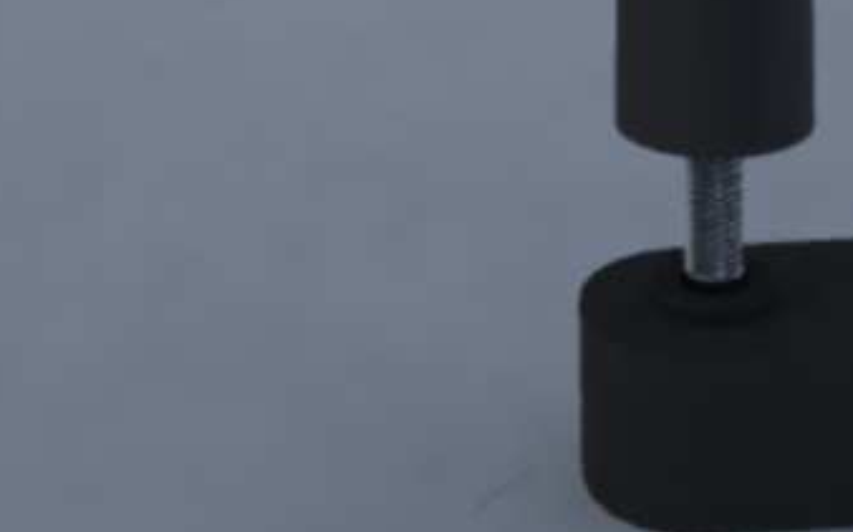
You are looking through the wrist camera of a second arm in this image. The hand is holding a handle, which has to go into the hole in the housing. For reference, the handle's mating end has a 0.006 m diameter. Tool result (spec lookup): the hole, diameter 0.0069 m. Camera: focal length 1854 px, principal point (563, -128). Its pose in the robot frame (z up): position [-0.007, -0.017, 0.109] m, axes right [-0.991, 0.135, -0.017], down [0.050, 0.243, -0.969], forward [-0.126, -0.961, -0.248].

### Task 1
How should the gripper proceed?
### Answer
It's lined up and straight, so slide it straight in.
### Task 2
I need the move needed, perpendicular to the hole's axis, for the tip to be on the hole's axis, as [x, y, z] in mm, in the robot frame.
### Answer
[0.0, 0.0, 0.0]
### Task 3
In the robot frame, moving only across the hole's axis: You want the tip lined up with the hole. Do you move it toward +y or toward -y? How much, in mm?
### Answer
0 mm
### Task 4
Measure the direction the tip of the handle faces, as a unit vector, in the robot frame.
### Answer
[0.00, 0.00, -1.00]
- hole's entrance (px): (713, 277)
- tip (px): (713, 270)
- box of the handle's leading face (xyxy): [685, 257, 742, 283]
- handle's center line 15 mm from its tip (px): (714, 133)
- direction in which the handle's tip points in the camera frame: [0.02, 0.97, 0.25]
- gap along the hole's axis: 1 mm
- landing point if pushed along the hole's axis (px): (713, 277)
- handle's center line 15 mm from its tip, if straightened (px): (714, 133)
